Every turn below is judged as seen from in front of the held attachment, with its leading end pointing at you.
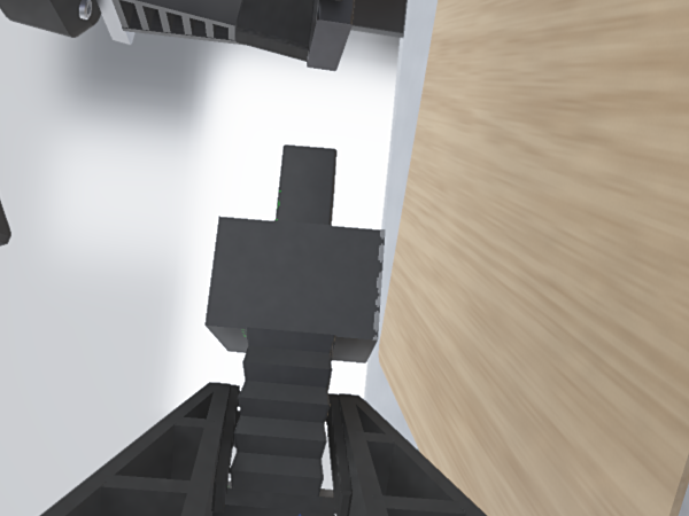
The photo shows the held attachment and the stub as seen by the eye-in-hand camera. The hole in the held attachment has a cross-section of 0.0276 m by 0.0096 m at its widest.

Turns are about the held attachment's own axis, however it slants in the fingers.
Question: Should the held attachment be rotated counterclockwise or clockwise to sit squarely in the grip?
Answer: Counterclockwise
